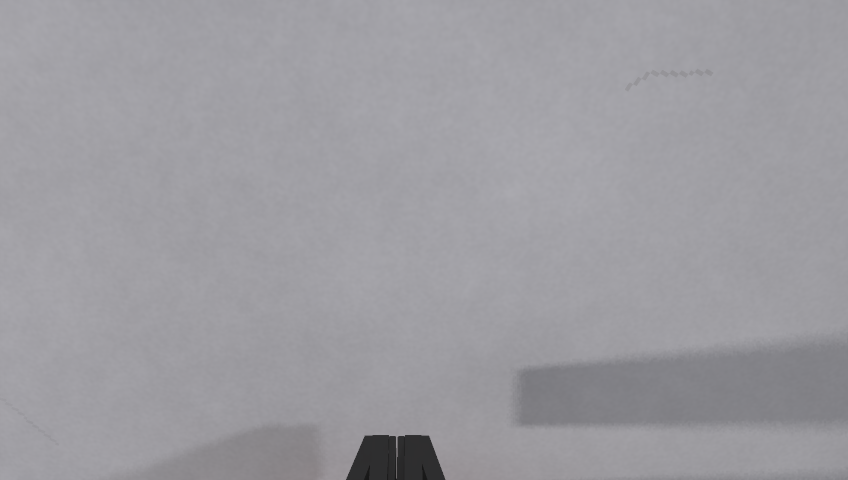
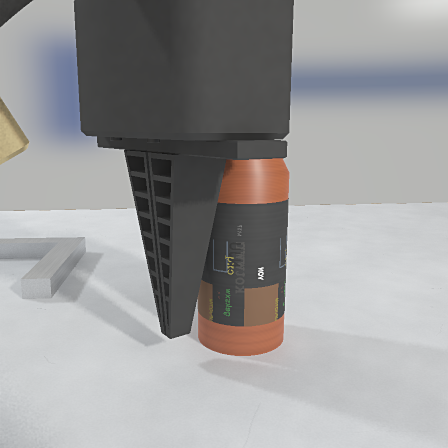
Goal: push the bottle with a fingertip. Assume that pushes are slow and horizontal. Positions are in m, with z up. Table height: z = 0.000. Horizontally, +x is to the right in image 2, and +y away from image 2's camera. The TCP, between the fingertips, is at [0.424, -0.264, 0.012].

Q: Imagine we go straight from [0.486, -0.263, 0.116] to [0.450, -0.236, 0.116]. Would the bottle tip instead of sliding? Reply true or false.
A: true
